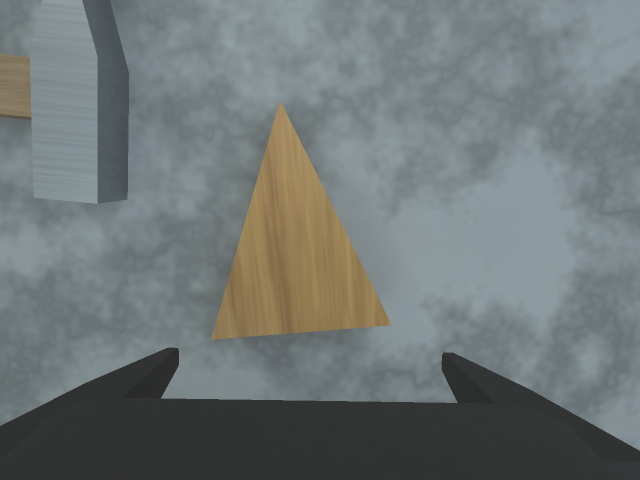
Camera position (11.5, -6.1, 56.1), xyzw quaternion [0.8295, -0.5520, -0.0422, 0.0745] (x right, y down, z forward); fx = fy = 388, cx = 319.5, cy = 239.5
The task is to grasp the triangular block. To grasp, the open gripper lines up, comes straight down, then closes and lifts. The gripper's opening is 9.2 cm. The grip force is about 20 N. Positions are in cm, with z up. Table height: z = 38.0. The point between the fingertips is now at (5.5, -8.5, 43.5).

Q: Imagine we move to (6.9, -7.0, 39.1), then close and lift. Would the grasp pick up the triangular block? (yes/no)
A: yes

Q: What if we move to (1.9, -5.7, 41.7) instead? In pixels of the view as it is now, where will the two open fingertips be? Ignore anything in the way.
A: (98, 389) and (327, 392)
